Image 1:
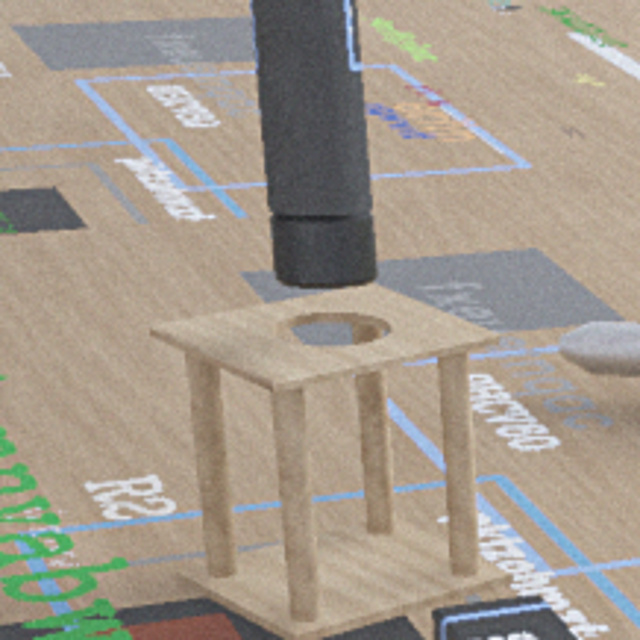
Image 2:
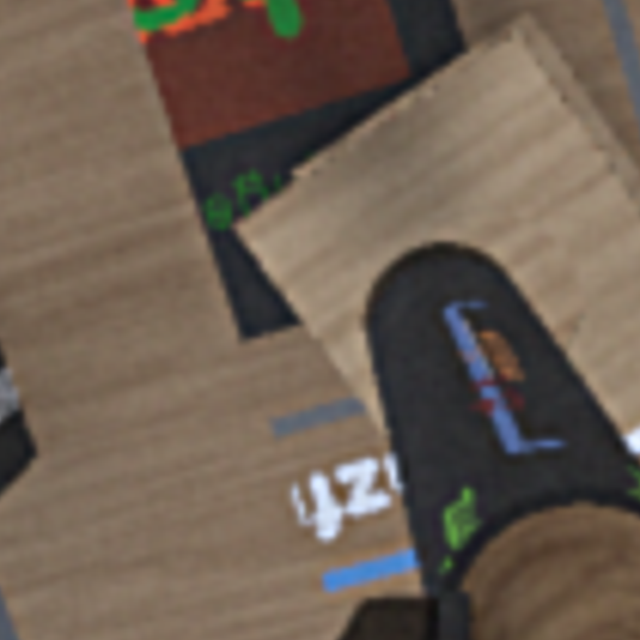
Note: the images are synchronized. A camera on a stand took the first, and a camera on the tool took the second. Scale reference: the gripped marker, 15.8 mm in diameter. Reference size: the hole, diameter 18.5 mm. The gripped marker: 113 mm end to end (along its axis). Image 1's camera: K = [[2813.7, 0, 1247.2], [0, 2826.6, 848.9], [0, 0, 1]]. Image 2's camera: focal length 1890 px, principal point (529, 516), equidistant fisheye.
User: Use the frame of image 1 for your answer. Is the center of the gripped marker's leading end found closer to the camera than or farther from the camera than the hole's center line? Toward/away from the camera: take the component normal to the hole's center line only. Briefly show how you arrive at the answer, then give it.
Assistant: Leading end at (327, 283), hole at (332, 329)
Gap along the axis ≈ 8.8 mm
Pushed straight in, it lands at (331, 337)
Its miss has a component of 8.2 px closer to the camera
Scale that way ≈ 1.89 px/mm
Offset = 8.2 / 1.89 = 4.3 mm
=> closer
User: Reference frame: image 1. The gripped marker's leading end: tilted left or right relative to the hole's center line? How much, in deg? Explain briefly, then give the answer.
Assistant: Leading end at (327, 283)
30 mm back along its center line: (310, 86)
If it were straight, that would be at (312, 91)
The difference has a component of 0.9 px left
At about 6.8 px/mm, that's 0.9 / 6.8 = 0.1 mm
Its rear end leans asin(0.1 / 30) = 0° that way
=> 0°
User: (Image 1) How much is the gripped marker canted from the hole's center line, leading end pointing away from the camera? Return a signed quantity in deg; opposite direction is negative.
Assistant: -9
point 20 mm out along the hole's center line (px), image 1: (322, 205)
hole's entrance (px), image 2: (491, 301)
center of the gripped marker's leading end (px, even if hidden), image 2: (443, 319)
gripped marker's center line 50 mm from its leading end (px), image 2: (502, 452)
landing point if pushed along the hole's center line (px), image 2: (449, 301)
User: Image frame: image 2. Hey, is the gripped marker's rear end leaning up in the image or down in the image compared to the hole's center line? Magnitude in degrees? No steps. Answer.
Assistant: up, 1°
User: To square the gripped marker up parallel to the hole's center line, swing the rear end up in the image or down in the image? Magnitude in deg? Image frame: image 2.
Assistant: down, 1°
